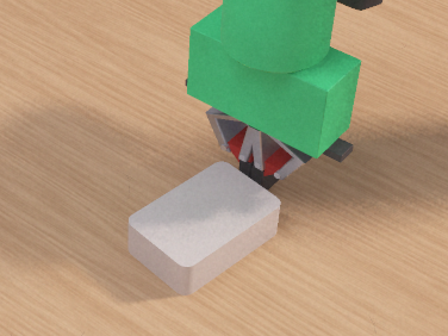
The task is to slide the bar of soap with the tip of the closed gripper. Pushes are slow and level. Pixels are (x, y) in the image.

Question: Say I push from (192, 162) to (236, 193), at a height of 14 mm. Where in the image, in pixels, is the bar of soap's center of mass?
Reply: (204, 225)

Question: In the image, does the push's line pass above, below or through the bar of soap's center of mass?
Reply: Above it

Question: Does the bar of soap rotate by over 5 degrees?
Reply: Yes
